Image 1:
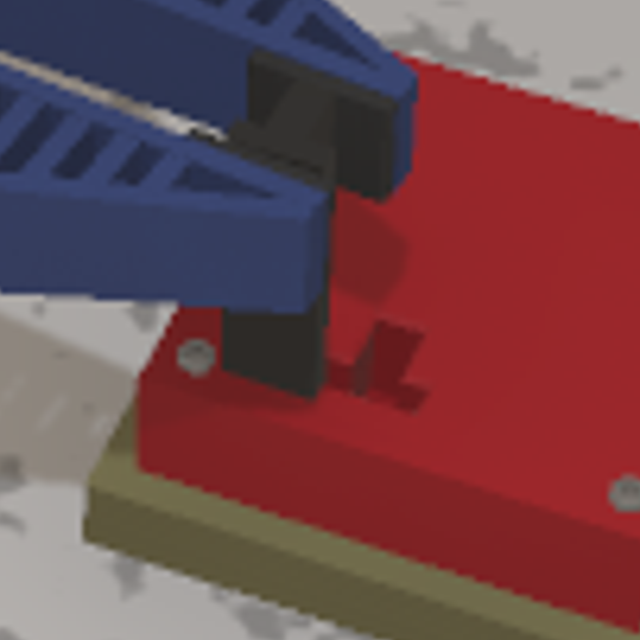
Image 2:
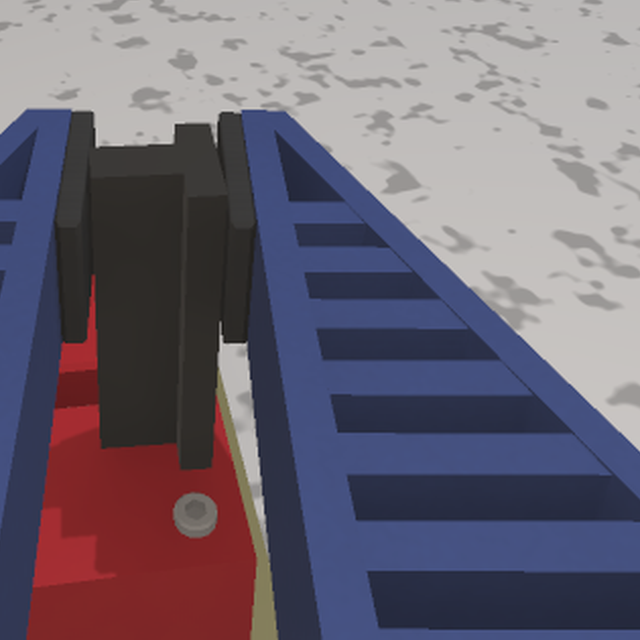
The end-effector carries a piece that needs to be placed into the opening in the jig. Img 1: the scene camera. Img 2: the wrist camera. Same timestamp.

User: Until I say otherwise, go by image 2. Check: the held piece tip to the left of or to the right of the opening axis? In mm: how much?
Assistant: 7 mm right
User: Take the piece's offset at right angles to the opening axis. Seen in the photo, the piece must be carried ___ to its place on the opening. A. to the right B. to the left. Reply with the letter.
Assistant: B
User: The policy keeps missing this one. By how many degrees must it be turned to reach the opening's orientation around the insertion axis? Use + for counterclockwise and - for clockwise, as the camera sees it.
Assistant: 3°
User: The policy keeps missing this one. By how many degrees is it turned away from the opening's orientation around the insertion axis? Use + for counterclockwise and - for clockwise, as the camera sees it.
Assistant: -3°
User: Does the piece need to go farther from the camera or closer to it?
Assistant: Farther from the camera, by 10 mm.
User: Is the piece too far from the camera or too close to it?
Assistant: Too close to the camera, by 10 mm.
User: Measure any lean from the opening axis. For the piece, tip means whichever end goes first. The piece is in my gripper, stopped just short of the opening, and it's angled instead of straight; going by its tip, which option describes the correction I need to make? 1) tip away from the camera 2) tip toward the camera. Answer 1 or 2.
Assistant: 2
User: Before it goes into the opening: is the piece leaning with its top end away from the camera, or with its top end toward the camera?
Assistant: toward
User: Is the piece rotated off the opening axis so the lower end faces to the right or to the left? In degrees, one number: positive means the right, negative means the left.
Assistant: 0
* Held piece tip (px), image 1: [287, 352]
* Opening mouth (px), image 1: [382, 357]
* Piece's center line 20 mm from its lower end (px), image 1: [290, 232]
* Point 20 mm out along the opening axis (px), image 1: [396, 240]
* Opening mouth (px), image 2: [94, 382]
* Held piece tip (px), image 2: [152, 426]
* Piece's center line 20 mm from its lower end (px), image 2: [153, 297]
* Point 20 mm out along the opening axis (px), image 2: [88, 256]
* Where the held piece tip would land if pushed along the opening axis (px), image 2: [152, 442]
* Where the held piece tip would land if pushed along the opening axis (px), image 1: [286, 367]
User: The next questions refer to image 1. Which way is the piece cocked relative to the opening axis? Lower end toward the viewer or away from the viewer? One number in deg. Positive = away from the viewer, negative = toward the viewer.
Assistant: 0
